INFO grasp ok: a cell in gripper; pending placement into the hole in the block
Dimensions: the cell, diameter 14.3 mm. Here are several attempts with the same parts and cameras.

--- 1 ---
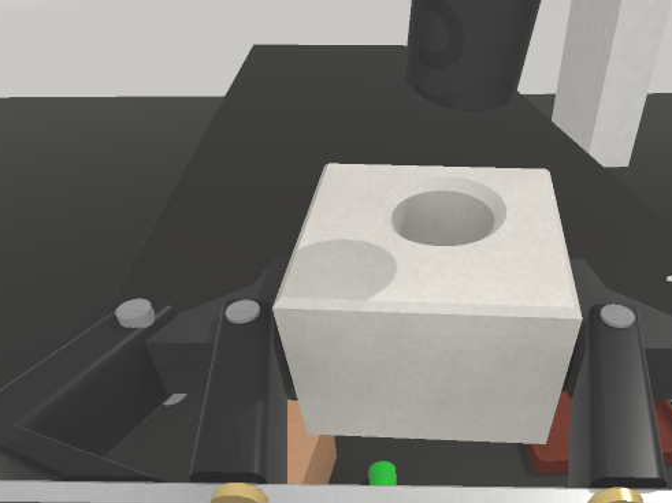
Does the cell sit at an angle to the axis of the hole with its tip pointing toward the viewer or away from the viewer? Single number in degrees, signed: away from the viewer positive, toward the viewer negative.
4
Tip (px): [460, 84]

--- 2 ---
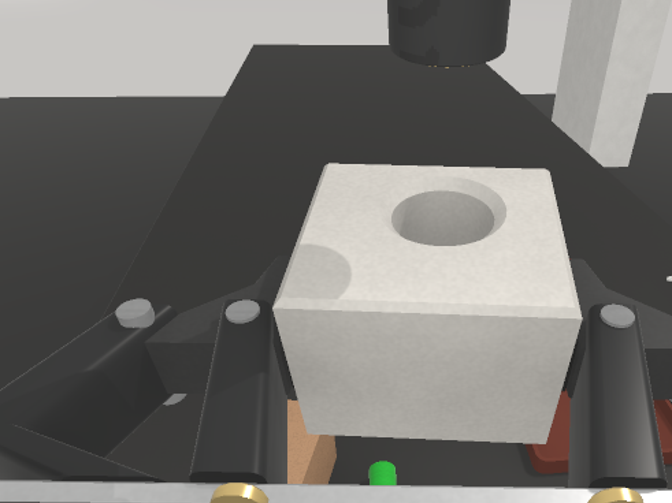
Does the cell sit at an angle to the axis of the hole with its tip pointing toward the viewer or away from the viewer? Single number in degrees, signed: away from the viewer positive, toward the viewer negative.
0
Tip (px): [447, 48]

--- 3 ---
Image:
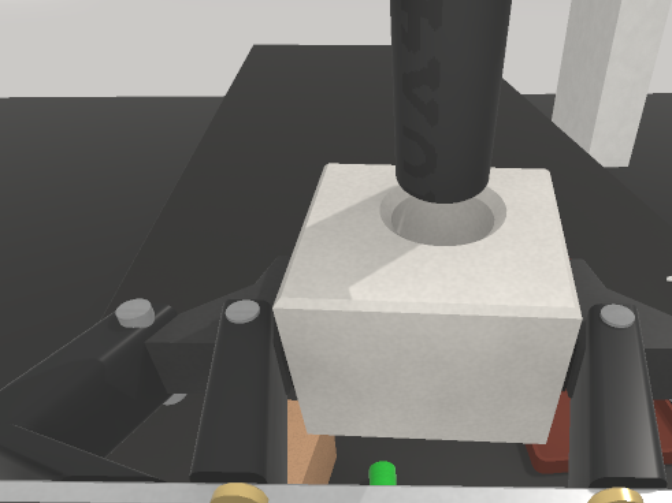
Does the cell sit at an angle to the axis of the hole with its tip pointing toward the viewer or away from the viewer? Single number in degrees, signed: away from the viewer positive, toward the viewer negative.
6
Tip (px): [442, 175]

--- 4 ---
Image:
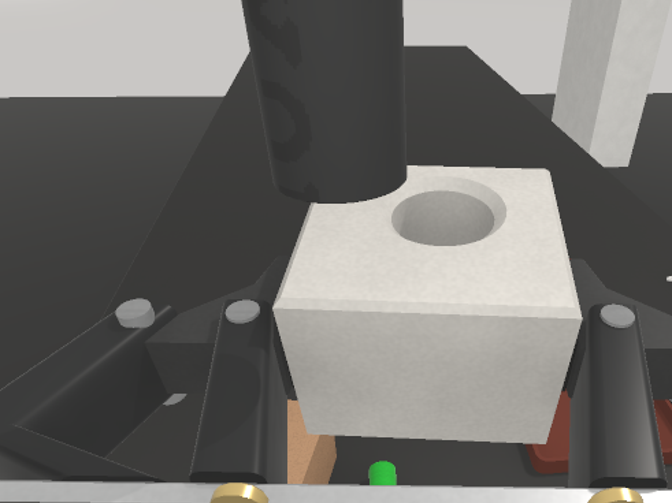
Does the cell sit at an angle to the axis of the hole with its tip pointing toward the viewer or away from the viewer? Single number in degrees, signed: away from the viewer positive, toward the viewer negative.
-9
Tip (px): [341, 180]

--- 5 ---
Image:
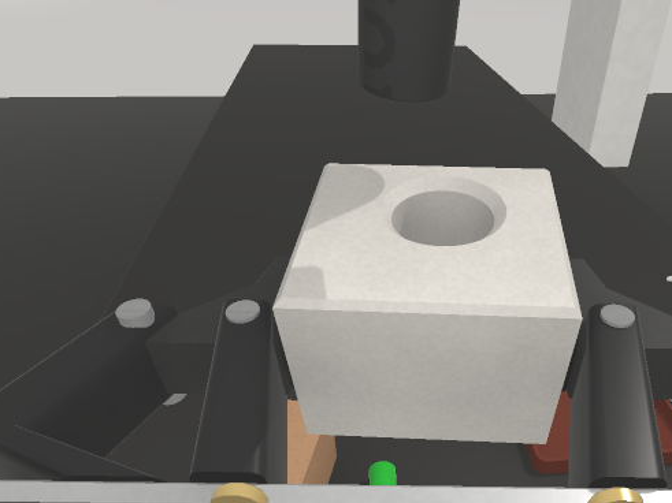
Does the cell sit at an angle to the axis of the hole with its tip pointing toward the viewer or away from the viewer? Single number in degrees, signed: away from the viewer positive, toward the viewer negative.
-1
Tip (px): [403, 85]

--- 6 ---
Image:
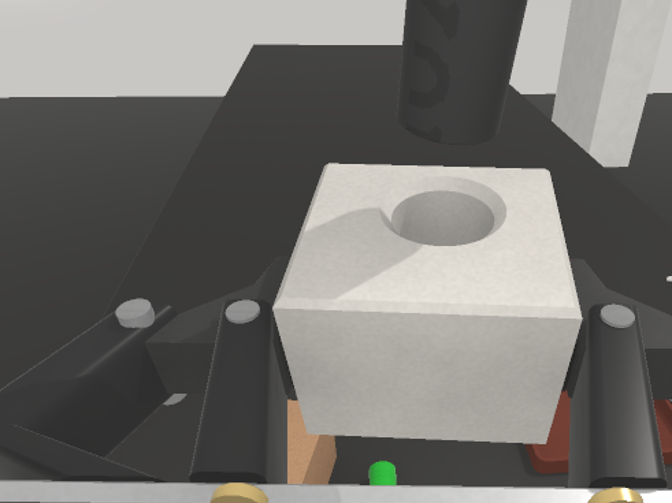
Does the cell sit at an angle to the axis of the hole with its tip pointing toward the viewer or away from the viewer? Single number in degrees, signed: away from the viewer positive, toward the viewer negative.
-3
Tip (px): [447, 124]
